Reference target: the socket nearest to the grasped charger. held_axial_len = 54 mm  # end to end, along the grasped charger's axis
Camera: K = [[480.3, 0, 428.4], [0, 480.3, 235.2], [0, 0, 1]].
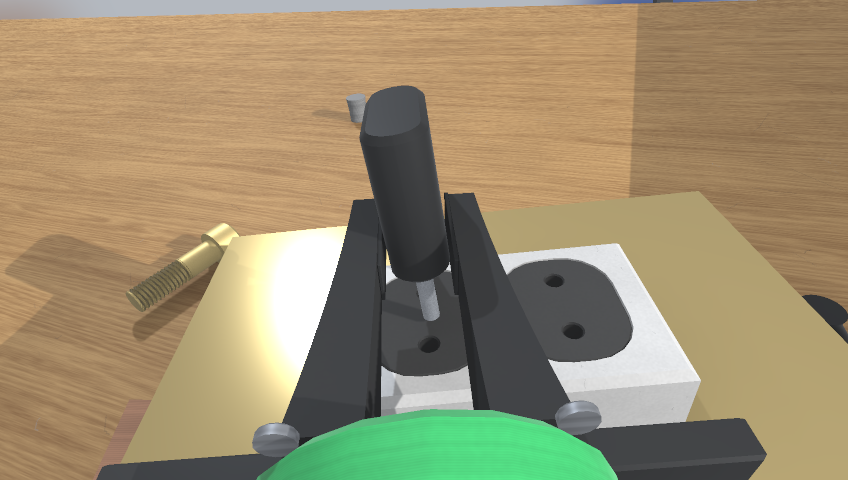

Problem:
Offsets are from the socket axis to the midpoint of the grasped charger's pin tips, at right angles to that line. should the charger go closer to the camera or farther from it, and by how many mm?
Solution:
closer to the camera, 8.3 mm
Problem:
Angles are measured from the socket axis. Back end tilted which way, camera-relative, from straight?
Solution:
Away from the camera.
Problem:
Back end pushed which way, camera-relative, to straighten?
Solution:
Toward the camera.
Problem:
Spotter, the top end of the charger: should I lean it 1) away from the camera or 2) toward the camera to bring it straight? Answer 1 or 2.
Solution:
2
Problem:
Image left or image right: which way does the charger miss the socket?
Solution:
Image right
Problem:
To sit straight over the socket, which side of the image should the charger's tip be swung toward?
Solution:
Left
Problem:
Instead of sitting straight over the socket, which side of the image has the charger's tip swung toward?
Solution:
Right
